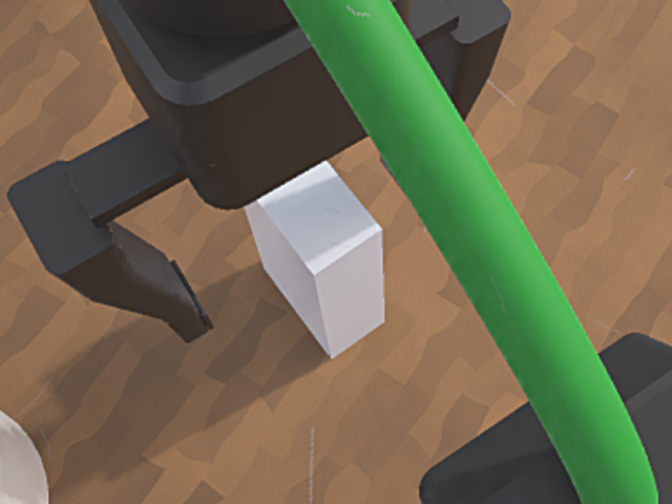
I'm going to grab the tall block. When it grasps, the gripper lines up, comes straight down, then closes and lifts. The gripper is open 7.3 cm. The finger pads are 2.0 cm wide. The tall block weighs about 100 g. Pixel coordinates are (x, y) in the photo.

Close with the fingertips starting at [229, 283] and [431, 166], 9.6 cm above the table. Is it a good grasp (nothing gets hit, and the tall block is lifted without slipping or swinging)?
No
